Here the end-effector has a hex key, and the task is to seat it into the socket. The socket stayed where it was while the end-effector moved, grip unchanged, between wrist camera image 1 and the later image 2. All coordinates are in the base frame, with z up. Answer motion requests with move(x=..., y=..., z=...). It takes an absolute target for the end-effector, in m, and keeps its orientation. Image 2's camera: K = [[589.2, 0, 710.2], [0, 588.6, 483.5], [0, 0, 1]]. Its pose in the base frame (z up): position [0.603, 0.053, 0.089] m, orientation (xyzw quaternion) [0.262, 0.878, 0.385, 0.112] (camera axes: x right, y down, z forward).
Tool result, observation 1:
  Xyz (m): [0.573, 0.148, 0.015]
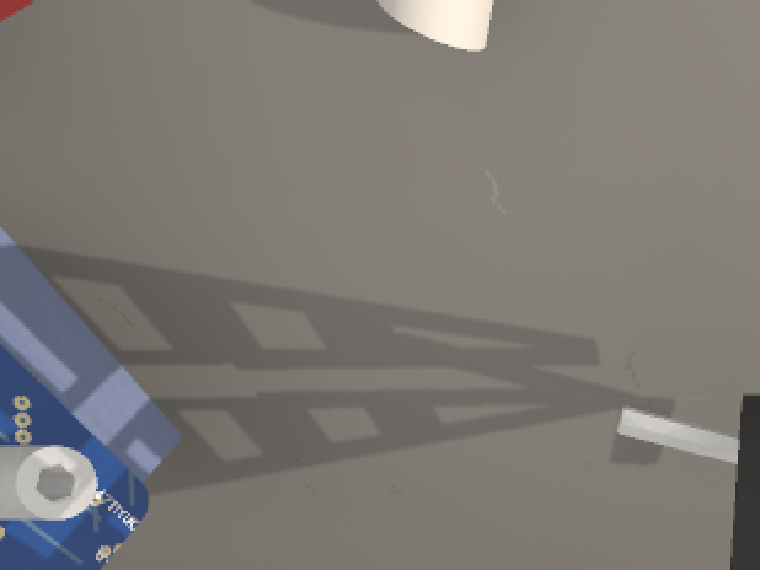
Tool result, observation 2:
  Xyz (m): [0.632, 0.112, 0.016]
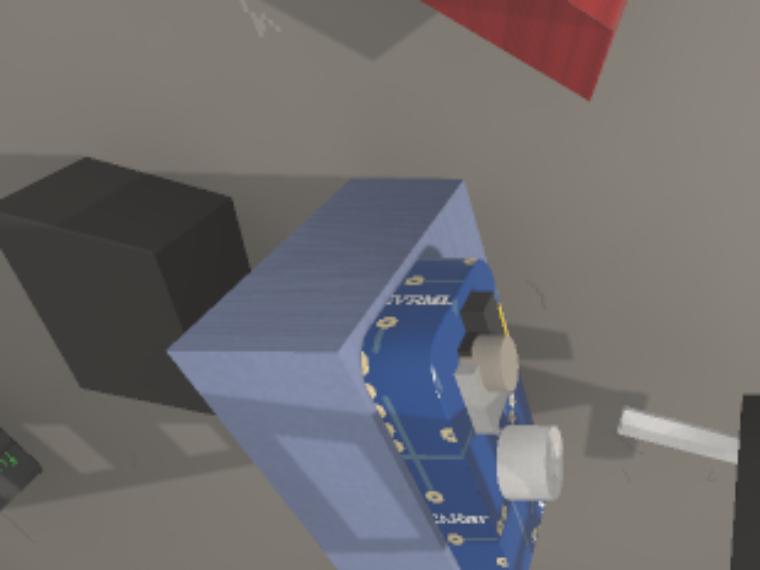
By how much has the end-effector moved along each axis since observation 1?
[0.059, -0.036, 0.001]
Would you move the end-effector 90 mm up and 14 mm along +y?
move(x=0.632, y=0.126, z=0.106)
